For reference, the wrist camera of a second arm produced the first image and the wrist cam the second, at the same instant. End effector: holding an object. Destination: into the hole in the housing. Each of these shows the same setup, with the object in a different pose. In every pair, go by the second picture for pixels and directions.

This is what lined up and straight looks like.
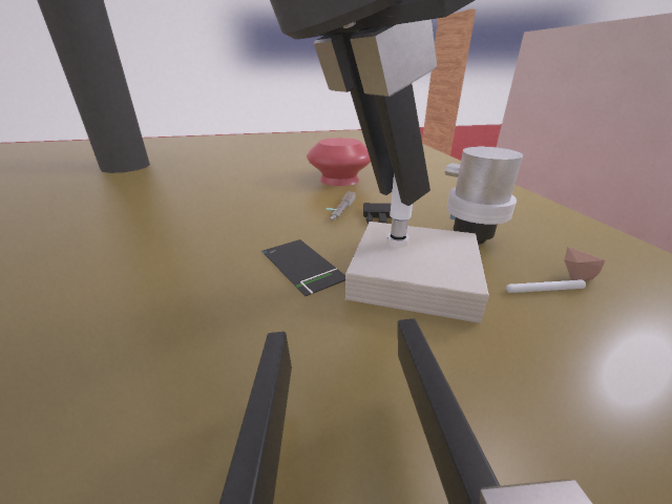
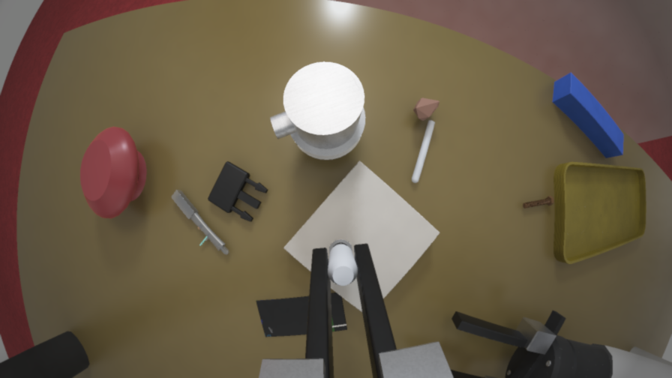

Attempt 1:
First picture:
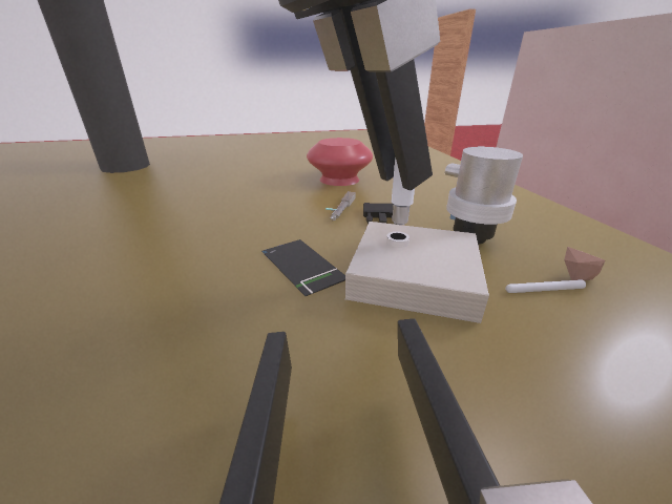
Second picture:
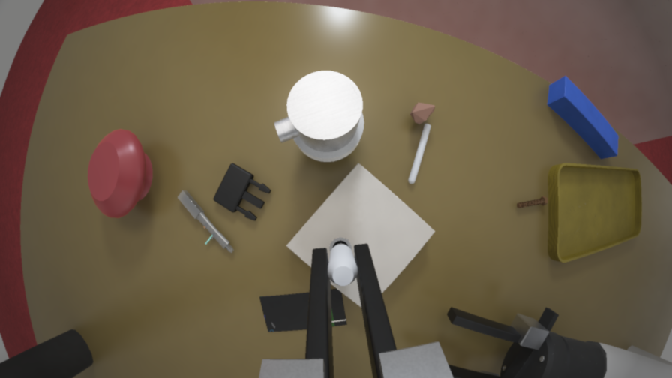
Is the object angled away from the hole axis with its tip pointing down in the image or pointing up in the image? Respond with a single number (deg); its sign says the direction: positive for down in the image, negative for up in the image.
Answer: 0
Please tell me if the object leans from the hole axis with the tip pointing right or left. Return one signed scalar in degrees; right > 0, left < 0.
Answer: 0
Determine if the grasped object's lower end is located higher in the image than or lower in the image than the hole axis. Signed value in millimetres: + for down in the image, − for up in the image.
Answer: 0.0
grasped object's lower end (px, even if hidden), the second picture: (340, 251)
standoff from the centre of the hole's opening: 9.8 mm

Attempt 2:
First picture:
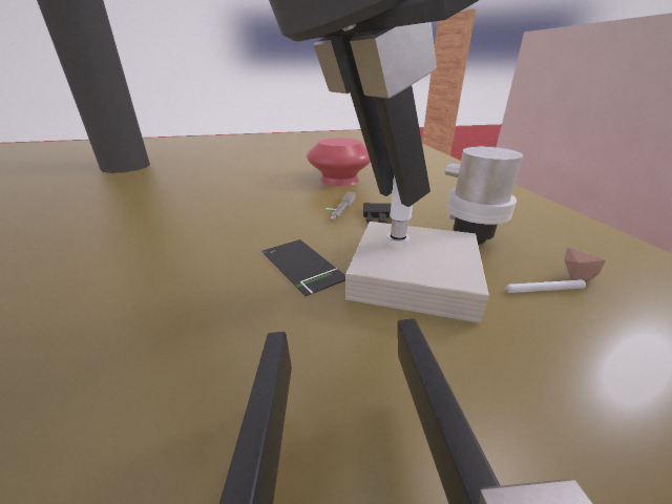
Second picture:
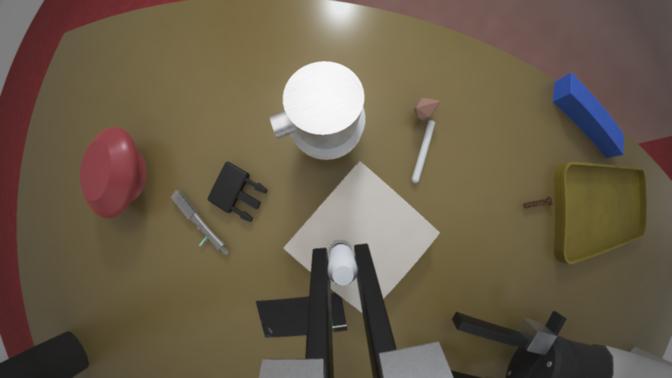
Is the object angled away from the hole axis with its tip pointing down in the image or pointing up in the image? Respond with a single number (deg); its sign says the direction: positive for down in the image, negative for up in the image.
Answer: 0
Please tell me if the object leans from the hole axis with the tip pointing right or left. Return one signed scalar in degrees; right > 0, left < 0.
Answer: 0
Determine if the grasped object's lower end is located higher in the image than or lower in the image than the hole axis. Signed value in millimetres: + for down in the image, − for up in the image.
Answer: +0.1
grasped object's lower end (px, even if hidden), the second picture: (340, 251)
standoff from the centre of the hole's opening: 0.2 mm

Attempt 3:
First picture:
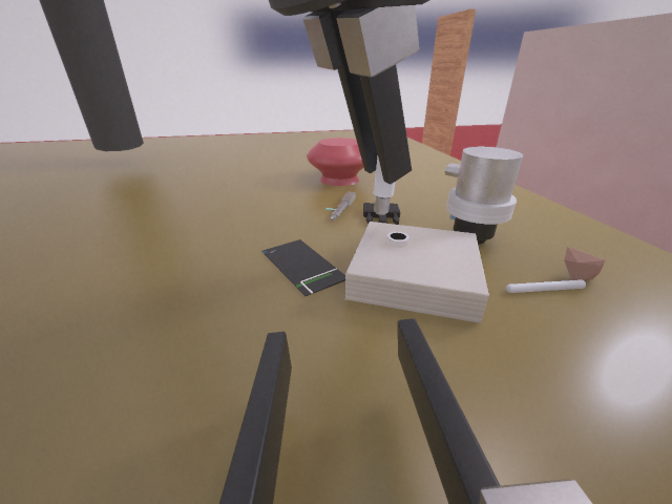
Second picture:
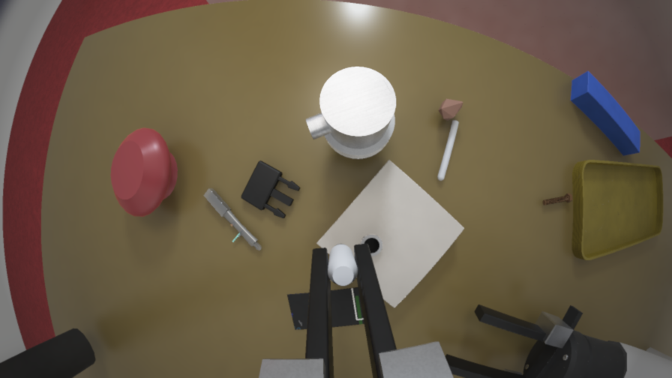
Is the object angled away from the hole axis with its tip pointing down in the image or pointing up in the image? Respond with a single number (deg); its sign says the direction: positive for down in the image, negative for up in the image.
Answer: +1
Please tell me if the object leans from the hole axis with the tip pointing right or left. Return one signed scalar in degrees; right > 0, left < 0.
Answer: -4
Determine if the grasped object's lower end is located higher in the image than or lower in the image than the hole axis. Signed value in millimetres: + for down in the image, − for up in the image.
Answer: +1.8
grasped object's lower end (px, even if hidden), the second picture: (340, 251)
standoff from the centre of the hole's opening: 9.6 mm

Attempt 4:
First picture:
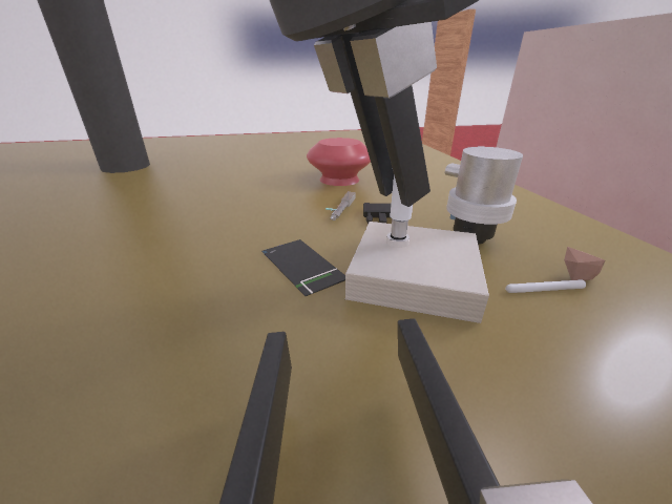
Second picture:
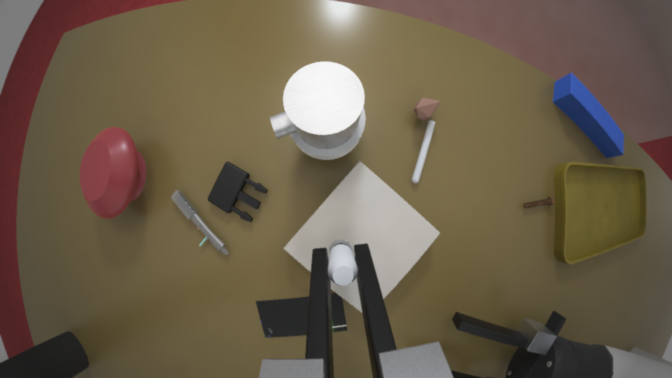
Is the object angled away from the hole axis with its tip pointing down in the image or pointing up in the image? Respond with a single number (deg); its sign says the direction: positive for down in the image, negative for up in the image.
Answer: 0
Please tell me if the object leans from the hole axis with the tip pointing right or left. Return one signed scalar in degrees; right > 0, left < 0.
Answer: 0
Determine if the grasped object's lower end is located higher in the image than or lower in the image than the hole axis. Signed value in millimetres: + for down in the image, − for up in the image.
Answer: -0.1
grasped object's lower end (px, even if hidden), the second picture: (340, 251)
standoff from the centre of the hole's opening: 0.2 mm
